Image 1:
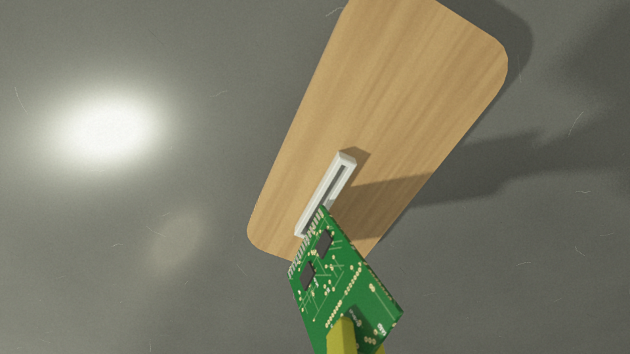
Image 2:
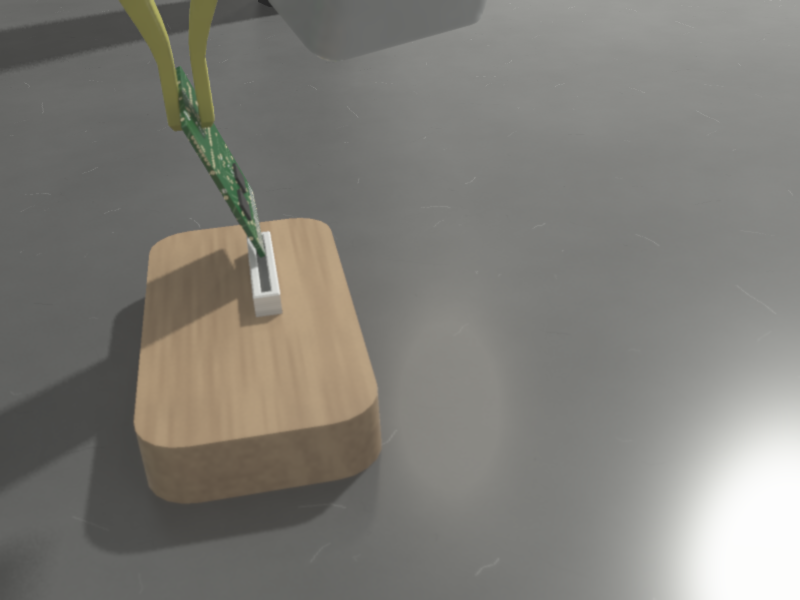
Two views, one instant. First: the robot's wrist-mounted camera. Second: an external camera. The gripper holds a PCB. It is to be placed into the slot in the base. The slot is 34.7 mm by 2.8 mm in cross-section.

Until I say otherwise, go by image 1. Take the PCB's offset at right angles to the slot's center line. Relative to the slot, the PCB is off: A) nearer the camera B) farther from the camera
B
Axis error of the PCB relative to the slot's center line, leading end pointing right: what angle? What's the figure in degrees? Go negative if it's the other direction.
-22
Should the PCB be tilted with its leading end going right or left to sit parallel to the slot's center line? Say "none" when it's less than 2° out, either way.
Right
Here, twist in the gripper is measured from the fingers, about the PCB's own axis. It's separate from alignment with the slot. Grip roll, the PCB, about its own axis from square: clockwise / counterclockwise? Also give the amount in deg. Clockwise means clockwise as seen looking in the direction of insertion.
Counterclockwise, 2°
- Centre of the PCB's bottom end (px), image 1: (304, 240)
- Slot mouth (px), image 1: (323, 203)
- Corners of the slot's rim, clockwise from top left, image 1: (342, 164), (349, 167), (306, 236), (300, 233)
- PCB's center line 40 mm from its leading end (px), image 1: (355, 341)
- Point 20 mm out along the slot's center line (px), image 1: (324, 240)
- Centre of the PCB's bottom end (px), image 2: (256, 223)
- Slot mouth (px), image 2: (261, 261)
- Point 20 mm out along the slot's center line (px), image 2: (252, 195)
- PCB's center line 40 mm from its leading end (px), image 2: (190, 111)
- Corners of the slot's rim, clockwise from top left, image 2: (253, 235), (262, 234), (271, 290), (260, 292)
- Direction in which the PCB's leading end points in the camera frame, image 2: [0.33, 0.68, 0.66]
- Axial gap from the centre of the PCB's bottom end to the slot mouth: 4 mm
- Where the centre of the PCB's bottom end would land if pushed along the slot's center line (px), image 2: (258, 236)
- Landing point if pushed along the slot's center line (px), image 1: (304, 233)
